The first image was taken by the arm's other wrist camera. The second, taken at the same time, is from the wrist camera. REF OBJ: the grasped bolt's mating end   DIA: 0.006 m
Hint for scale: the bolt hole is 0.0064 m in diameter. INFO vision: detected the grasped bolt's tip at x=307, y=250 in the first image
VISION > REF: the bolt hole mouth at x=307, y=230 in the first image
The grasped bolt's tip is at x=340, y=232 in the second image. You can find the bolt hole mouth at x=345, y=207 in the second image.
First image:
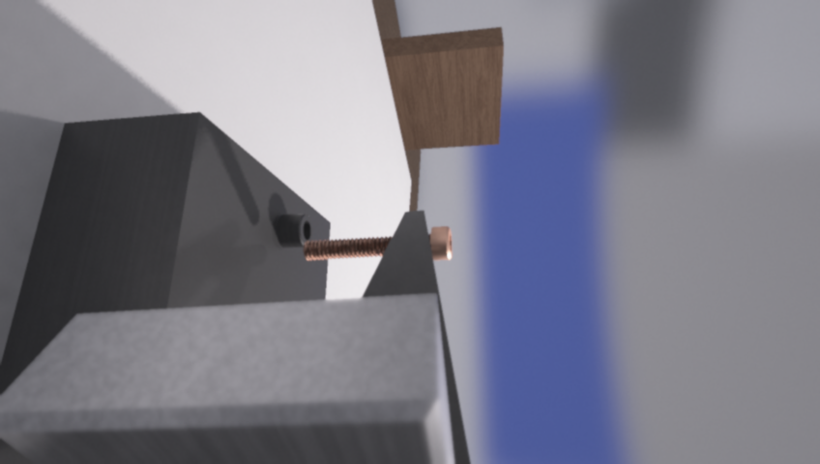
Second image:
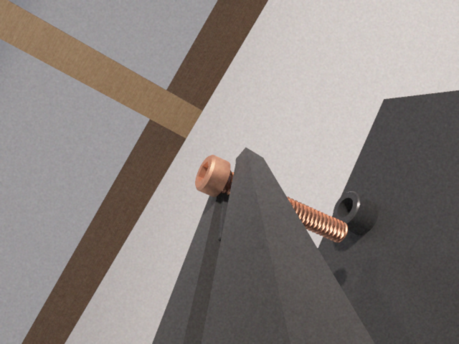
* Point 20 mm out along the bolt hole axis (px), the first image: x=367, y=228
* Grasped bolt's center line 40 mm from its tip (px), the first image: x=442, y=243
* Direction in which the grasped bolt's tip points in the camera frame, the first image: [-0.98, 0.06, 0.20]
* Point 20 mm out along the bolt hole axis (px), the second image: x=291, y=177
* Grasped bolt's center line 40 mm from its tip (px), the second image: x=211, y=175
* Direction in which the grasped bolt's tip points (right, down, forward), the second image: [0.85, 0.39, 0.35]
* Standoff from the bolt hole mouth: 4 mm
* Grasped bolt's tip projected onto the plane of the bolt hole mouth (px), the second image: x=352, y=238
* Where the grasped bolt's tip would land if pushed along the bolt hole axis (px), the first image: x=294, y=250
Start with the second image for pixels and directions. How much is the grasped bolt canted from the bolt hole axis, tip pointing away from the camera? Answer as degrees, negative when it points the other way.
0
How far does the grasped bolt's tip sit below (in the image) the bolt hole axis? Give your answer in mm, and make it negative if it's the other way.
7
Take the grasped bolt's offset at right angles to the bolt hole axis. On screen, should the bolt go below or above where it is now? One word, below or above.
above
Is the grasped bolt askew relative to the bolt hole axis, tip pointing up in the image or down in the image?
Up
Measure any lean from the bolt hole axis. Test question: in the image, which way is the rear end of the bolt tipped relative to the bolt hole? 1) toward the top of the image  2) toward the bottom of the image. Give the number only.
2
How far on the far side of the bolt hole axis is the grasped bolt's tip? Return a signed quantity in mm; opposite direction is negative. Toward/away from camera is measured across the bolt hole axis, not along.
-10
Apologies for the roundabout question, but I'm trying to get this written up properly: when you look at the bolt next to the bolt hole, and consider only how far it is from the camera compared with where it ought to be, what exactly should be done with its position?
Move it farther from the camera
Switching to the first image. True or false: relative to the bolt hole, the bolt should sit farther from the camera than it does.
True
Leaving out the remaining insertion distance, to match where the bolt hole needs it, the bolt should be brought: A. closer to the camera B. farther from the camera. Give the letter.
B
